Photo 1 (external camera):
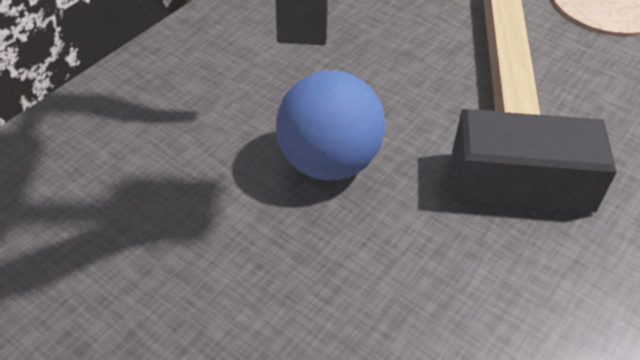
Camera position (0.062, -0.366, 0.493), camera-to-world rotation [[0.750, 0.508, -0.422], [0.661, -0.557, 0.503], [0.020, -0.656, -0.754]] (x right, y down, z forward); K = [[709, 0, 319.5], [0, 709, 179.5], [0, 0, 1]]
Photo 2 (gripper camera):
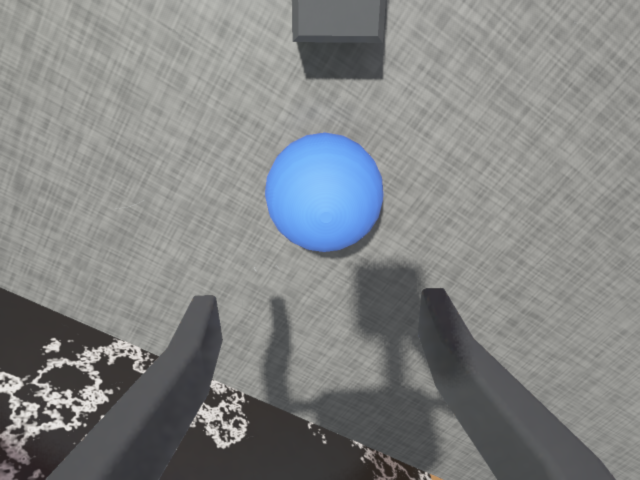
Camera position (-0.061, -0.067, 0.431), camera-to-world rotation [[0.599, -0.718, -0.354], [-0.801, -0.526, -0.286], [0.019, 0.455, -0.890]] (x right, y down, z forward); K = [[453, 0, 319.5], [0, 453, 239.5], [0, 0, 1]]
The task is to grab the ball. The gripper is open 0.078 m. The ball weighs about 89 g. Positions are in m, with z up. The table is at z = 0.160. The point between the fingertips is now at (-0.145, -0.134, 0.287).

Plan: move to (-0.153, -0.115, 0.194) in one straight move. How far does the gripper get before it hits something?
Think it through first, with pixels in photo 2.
Path of the gripper's tip: (319, 316) to (281, 211)
Height above the table: 0.127 m to 0.034 m
After 0.070 m, a finger hits the ball at (364, 212).
Answer: About 0.070 m
